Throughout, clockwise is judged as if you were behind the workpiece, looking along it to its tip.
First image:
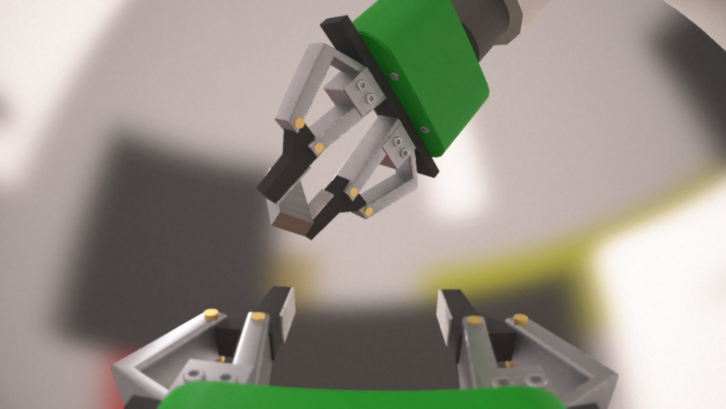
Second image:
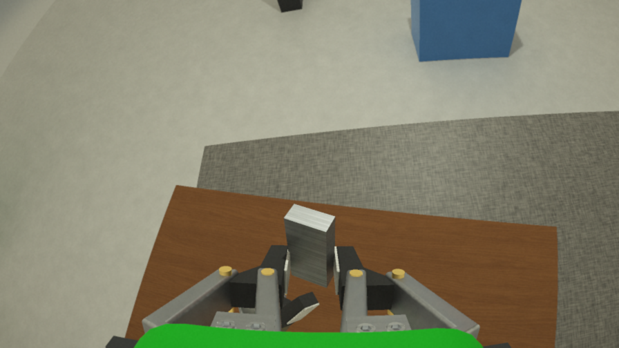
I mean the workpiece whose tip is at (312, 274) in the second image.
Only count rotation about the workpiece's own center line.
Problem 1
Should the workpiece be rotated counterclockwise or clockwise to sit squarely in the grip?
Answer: counterclockwise
